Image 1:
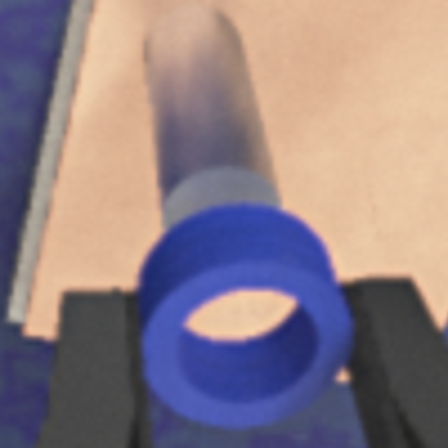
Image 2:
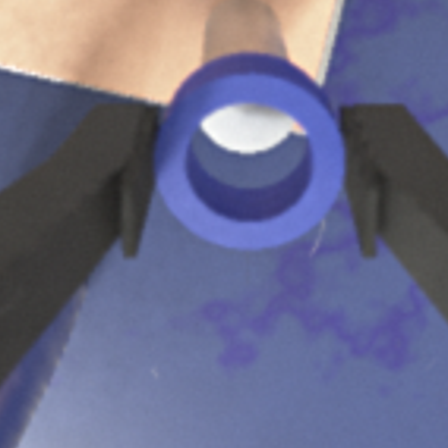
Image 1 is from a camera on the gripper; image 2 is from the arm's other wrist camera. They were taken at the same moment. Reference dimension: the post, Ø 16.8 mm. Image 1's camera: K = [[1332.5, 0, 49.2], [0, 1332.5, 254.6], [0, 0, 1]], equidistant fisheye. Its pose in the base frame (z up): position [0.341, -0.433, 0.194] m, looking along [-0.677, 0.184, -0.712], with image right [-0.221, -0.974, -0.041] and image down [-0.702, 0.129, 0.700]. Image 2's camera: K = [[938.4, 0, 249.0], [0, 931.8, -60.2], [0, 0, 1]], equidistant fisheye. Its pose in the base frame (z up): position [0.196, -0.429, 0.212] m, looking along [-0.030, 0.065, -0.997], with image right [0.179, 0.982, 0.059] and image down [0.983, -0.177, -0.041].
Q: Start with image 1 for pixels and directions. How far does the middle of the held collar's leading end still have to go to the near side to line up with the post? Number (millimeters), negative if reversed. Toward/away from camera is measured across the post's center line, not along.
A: -0.1

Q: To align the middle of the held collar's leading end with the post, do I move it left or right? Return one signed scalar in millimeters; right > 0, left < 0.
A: -0.1
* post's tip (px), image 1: (223, 219)
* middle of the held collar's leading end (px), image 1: (235, 285)
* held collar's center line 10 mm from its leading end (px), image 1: (245, 335)
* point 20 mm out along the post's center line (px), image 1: (238, 309)
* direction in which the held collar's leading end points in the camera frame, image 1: [-0.01, -0.57, 0.82]
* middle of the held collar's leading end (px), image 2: (249, 134)
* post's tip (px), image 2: (247, 103)
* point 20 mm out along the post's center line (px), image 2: (250, 144)
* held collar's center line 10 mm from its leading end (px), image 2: (249, 158)
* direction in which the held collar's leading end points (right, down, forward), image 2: [0.00, -0.12, 0.99]
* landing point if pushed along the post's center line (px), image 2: (247, 104)
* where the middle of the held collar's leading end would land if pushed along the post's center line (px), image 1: (223, 218)
